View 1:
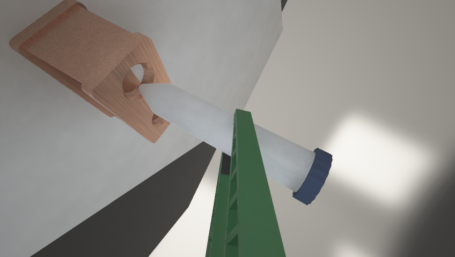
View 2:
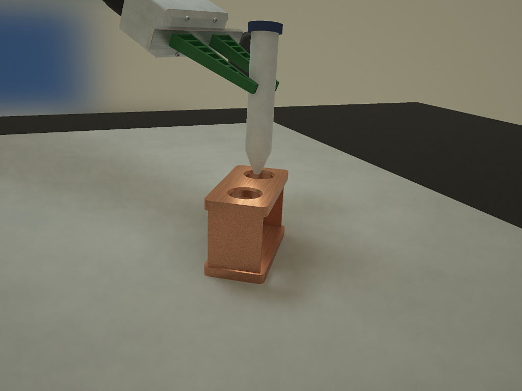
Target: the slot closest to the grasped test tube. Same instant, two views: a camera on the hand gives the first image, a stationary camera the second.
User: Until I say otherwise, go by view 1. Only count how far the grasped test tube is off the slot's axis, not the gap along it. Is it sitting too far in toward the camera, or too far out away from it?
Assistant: Too far out away from it
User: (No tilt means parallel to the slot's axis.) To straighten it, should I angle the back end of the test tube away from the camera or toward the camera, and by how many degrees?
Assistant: Away from the camera, 8 degrees
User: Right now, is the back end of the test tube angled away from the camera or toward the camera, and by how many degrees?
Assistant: Toward the camera, 8 degrees
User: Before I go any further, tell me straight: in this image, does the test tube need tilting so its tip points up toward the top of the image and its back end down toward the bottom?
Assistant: Yes
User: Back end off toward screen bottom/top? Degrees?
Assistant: Toward screen top, 2°
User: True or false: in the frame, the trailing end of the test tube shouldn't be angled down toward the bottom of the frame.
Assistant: False
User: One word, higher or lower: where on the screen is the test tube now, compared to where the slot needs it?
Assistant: lower
